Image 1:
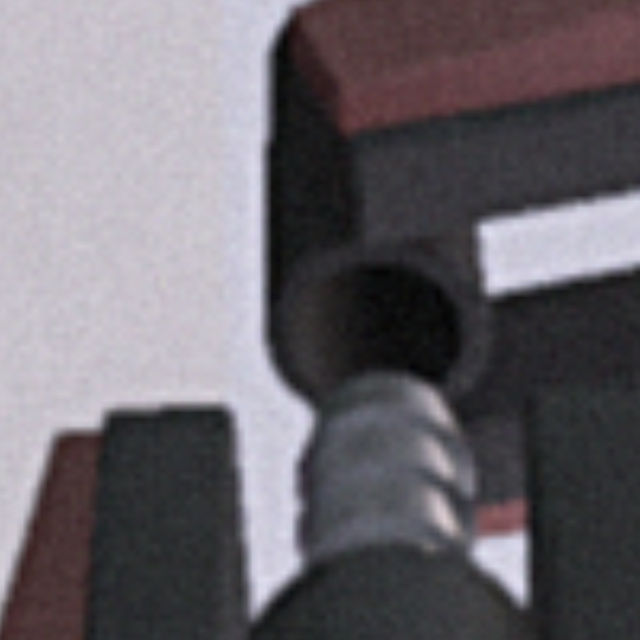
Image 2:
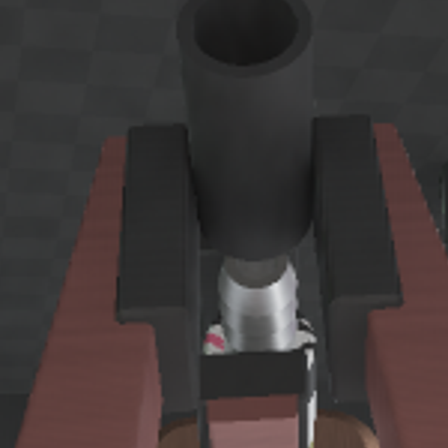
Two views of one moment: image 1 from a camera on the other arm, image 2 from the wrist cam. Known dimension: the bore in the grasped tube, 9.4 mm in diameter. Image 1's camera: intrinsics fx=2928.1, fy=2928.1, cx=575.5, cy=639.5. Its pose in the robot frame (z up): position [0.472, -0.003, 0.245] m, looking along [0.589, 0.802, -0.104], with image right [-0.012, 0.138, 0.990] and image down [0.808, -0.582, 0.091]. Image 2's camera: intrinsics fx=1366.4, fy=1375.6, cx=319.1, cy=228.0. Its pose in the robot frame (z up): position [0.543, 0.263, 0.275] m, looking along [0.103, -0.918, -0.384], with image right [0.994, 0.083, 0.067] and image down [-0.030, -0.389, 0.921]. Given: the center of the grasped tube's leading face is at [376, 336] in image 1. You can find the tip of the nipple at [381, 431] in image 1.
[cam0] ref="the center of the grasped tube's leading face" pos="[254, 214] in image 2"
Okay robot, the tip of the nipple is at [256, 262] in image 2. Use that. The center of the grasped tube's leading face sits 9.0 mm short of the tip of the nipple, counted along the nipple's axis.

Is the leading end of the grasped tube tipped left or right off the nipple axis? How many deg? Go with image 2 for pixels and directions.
0 degrees
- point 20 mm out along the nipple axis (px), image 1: [371, 226]
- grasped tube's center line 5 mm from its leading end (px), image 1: [374, 285]
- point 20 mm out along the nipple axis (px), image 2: [250, 149]
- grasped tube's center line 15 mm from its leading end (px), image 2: [249, 124]
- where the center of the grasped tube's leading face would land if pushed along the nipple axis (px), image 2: [257, 262]
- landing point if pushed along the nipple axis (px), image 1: [381, 433]
